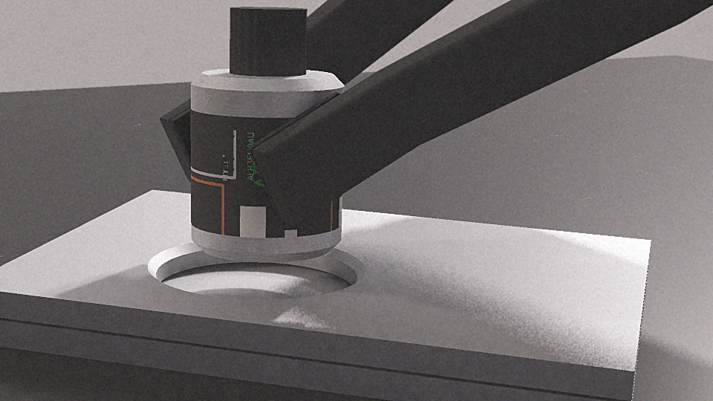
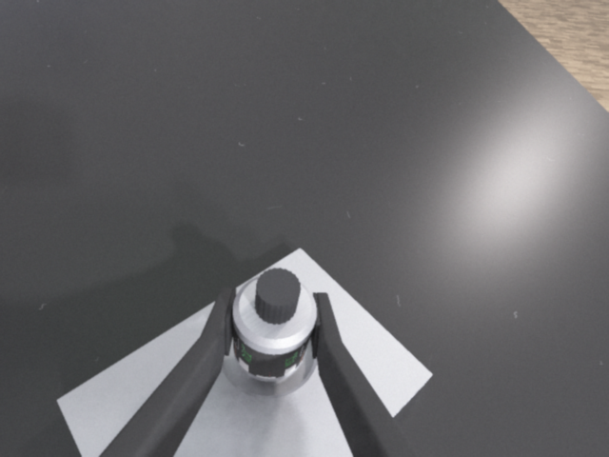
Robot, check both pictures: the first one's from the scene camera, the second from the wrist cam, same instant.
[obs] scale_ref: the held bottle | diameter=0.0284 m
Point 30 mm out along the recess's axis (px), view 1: (261, 109)
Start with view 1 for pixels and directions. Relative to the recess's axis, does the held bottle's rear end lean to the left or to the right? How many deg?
1° left
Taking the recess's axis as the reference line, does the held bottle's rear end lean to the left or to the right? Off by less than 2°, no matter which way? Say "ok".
ok
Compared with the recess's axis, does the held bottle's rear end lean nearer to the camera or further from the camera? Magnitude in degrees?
3° further
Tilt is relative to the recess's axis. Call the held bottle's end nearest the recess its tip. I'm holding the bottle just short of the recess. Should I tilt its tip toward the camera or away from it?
Away from the camera.
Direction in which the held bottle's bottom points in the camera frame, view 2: [-0.13, 0.65, 0.75]
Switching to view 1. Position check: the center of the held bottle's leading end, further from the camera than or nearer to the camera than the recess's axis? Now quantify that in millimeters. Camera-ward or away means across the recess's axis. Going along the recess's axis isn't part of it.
1 mm further
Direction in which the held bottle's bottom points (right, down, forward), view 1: [-0.02, 0.98, 0.17]
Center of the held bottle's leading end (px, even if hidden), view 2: (269, 347)
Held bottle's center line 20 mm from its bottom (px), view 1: (267, 143)
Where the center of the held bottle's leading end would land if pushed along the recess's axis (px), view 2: (269, 350)
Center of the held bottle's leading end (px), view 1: (266, 247)
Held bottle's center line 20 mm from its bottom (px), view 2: (272, 323)
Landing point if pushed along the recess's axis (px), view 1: (266, 264)
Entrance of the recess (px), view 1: (257, 266)
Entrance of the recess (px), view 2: (269, 346)
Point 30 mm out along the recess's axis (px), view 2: (270, 308)
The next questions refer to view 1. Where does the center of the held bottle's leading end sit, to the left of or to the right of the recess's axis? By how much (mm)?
2 mm right
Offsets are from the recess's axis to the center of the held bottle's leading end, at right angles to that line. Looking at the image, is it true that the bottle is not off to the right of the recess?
No
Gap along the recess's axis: 3 mm
